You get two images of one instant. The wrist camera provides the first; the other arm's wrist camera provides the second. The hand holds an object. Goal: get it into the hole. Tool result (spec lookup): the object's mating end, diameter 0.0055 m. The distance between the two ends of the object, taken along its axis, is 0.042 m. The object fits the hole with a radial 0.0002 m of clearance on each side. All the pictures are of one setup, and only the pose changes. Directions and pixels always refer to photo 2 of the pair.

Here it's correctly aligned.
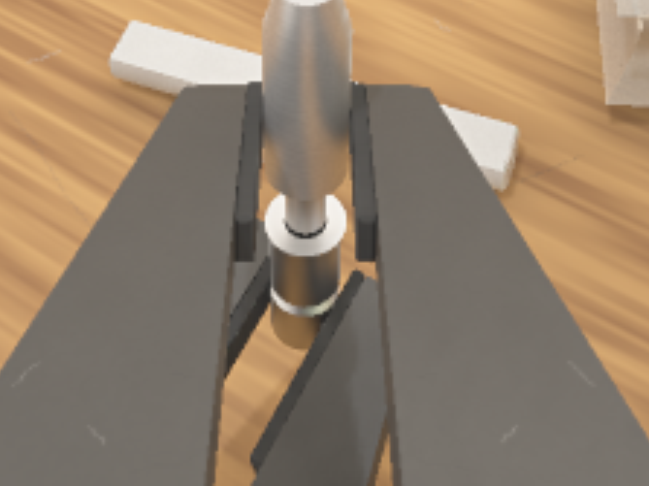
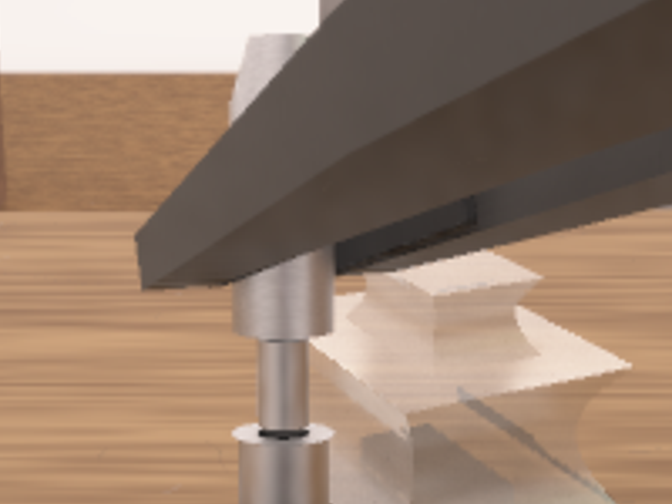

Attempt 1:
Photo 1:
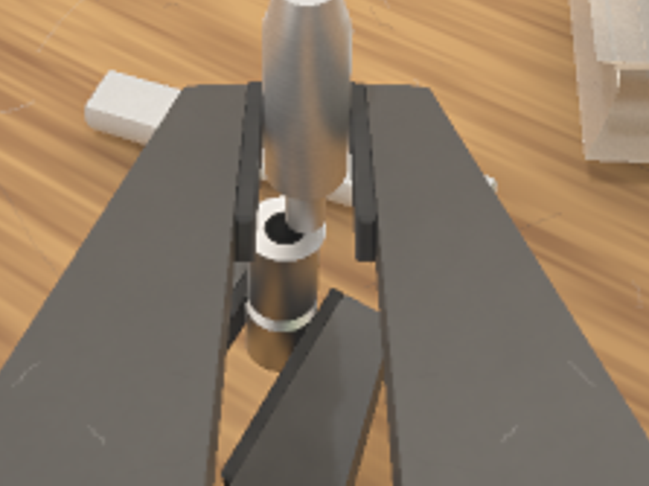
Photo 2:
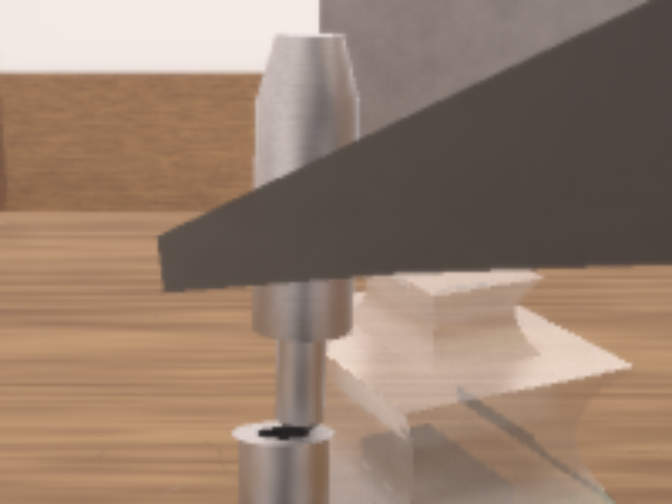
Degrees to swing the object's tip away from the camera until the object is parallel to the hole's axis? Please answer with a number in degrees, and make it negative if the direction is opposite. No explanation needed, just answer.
-7

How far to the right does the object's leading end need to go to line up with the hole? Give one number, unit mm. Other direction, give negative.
-2

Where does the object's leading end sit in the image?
(299, 424)

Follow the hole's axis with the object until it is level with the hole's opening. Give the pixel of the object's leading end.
(299, 428)

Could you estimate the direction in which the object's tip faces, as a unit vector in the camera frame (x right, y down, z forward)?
[-0.02, 0.98, 0.20]

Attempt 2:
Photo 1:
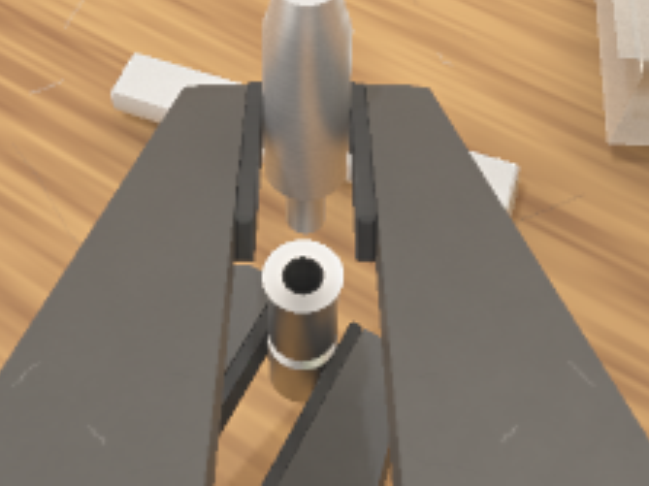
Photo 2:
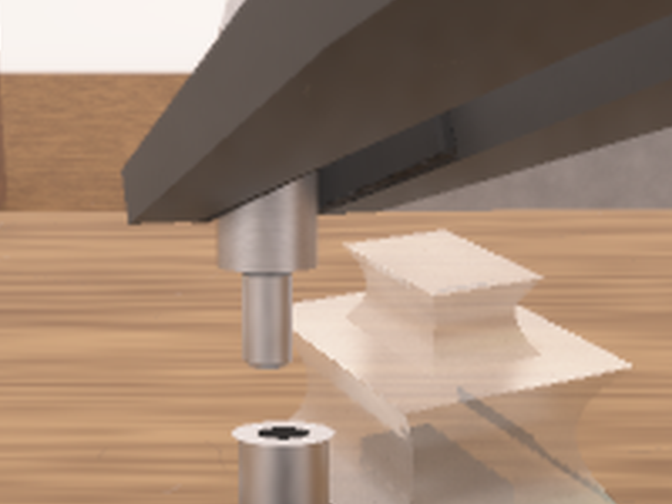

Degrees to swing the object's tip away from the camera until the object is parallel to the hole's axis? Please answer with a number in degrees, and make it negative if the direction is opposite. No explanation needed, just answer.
0

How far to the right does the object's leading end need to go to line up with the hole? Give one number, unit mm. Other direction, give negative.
2

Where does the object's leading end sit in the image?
(267, 366)

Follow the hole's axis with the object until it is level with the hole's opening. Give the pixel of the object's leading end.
(268, 426)

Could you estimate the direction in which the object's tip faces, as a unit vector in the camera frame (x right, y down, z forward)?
[0.00, 1.00, 0.09]

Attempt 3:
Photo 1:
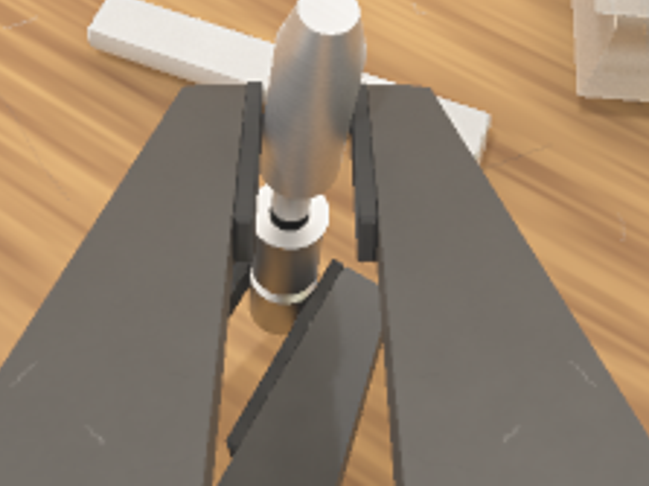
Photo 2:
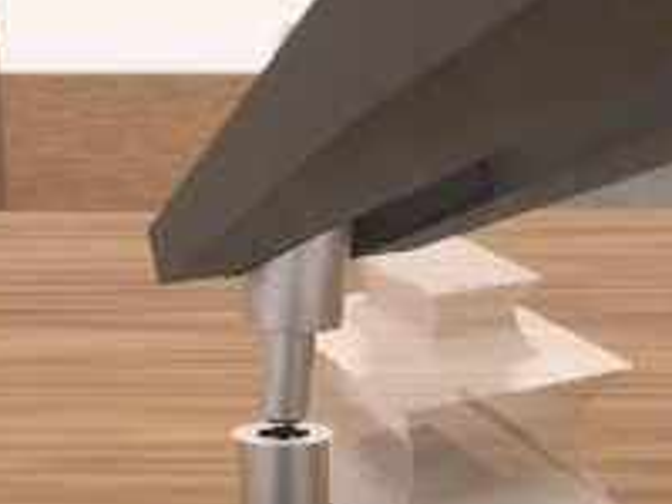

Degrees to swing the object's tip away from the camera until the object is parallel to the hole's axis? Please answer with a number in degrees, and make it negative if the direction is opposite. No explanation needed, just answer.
-3

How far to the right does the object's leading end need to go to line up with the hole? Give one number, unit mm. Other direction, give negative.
0

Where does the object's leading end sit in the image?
(282, 420)

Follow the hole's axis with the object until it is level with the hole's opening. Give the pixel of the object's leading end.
(282, 433)

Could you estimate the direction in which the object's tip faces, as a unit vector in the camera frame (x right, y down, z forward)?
[-0.09, 0.99, 0.14]

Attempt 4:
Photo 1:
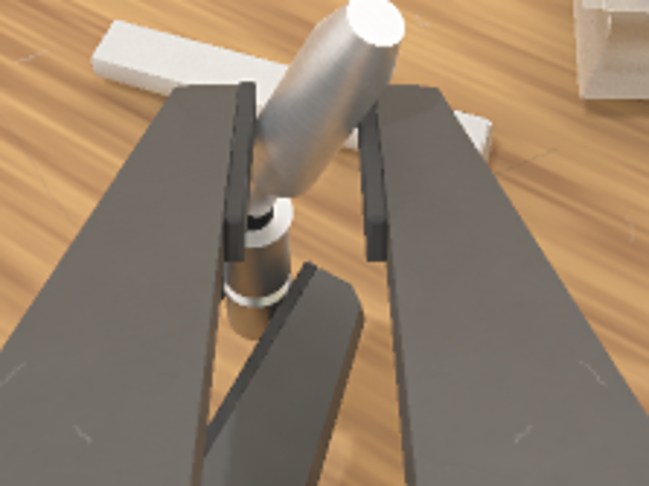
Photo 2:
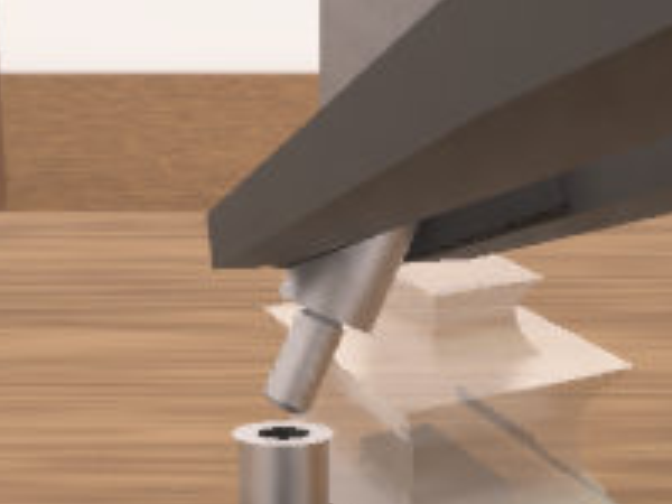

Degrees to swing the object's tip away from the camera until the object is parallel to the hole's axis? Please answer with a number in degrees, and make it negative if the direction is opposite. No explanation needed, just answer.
6

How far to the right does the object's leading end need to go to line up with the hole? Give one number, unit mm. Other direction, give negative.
0

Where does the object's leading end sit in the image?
(283, 408)

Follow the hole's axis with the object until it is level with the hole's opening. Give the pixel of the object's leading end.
(283, 433)

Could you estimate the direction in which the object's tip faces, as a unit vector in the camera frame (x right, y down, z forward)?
[-0.40, 0.92, -0.01]
